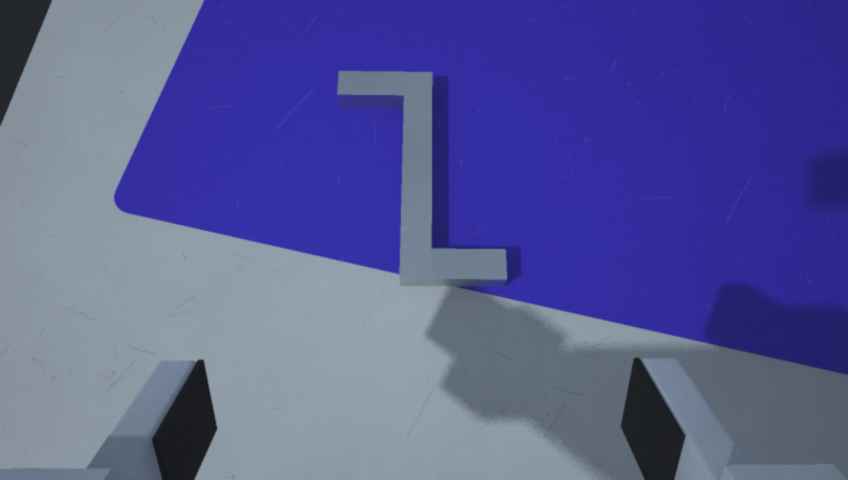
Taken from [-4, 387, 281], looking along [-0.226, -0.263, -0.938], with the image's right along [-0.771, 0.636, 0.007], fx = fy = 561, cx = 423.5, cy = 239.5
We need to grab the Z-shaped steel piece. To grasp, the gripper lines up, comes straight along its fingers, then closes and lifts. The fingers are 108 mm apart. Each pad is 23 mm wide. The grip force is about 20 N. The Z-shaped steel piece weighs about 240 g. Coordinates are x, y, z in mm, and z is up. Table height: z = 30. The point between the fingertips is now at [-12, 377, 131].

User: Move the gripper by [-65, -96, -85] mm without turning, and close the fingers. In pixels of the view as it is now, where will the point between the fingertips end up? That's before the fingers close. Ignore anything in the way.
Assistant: [397, 158]

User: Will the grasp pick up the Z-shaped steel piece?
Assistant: Yes

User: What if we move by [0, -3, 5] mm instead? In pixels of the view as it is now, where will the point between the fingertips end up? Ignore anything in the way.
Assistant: [412, 384]

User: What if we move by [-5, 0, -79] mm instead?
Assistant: [429, 402]

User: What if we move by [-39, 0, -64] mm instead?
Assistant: [497, 342]

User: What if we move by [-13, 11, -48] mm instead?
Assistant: [469, 406]

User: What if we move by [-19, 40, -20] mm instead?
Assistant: [561, 469]

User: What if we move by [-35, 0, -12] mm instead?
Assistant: [510, 319]

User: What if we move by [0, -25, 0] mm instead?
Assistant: [361, 320]

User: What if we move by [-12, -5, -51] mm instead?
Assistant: [436, 372]
